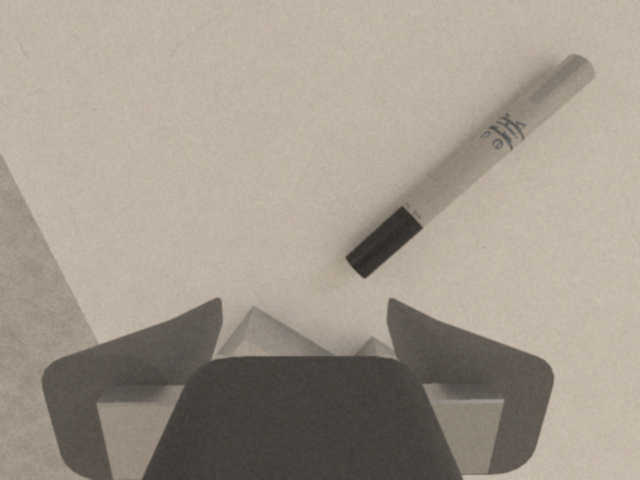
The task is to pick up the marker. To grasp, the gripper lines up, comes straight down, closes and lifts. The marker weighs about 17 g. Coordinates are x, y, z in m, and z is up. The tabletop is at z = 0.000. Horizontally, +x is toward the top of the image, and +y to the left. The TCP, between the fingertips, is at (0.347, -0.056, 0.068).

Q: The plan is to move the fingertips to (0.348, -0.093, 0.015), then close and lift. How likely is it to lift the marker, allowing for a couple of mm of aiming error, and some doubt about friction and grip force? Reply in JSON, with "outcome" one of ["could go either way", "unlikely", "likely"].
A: {"outcome": "unlikely"}

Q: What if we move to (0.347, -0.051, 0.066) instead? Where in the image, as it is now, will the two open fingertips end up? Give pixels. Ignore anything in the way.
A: (209, 307) and (372, 308)

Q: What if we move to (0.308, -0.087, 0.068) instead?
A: (307, 395) and (455, 394)

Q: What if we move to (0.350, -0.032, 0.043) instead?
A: (178, 275) and (320, 276)

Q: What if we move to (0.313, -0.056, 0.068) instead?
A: (229, 386) and (382, 385)

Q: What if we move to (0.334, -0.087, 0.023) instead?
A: (307, 286) and (428, 287)

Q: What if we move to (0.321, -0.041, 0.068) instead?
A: (188, 370) and (344, 369)

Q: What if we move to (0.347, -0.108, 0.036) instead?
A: (354, 272) and (485, 273)

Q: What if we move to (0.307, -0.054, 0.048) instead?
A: (234, 366) and (367, 366)
